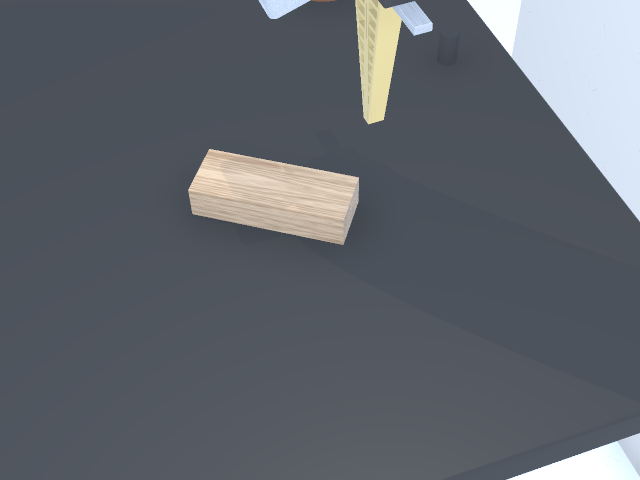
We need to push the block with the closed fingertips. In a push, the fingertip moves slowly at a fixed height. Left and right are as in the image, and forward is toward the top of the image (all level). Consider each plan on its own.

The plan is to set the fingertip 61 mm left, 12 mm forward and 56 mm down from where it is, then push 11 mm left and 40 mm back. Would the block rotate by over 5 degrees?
No

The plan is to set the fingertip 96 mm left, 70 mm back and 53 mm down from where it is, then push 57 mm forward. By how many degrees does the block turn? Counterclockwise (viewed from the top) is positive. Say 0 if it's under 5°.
-33

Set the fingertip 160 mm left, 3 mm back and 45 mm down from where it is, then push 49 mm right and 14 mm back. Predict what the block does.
It slides along with almost no turn.

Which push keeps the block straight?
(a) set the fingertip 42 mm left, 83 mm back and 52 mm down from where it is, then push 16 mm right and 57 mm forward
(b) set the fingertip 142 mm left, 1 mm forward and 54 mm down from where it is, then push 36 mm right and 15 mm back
(b)

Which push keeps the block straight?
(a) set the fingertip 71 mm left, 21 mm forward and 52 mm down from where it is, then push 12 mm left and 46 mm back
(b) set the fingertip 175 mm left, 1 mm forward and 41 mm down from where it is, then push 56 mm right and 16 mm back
(b)

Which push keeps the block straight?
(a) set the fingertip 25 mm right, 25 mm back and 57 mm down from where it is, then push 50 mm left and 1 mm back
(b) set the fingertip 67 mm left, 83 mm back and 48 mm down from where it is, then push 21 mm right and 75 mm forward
(a)
